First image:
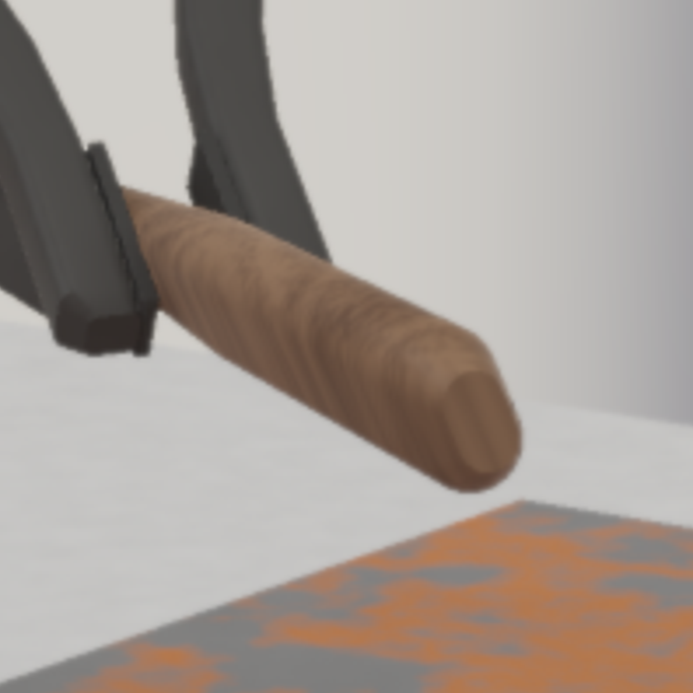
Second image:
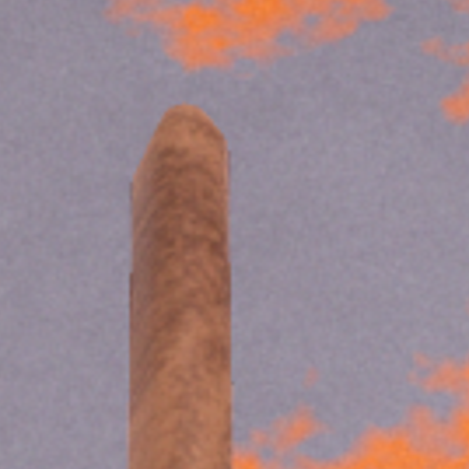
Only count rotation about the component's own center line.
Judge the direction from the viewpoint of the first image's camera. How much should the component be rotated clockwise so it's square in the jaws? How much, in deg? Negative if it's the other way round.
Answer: 19.9

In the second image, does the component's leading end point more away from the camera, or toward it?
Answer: away
